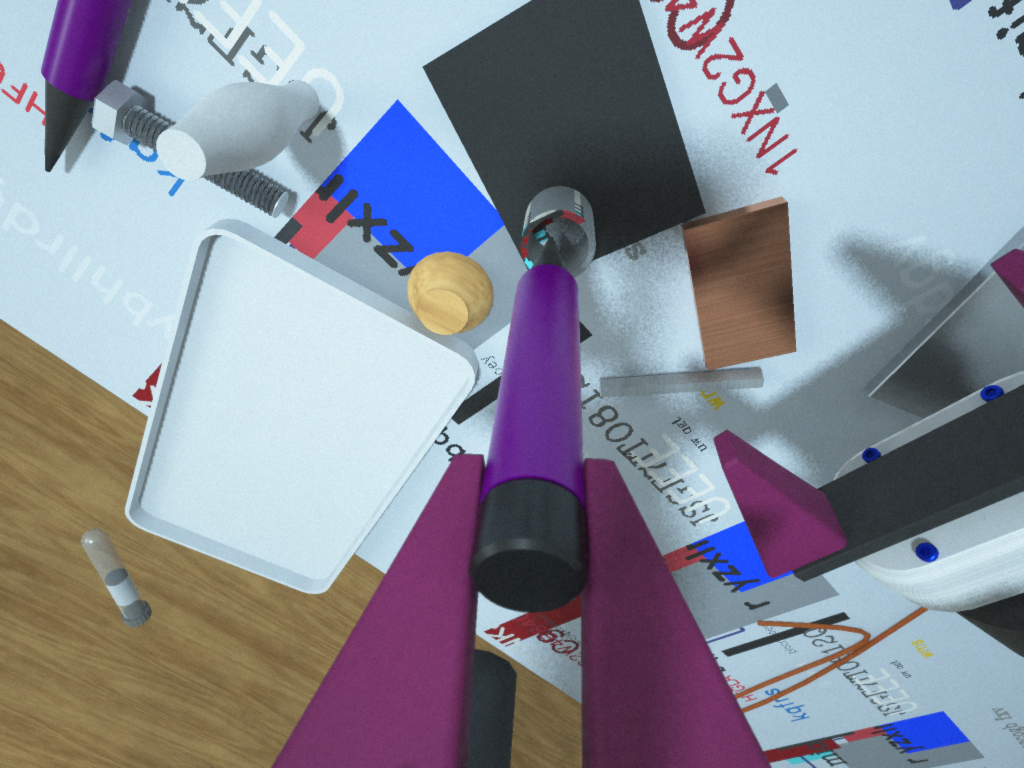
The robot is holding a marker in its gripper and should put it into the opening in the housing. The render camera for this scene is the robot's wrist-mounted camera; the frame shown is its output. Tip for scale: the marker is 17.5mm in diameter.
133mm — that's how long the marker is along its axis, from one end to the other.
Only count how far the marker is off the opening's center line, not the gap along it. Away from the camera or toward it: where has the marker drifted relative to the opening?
Toward it
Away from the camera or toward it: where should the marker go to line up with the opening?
Away from it
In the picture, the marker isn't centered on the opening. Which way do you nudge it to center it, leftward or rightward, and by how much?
Rightward, 2.5 mm
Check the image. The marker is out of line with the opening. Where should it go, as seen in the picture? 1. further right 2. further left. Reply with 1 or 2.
1
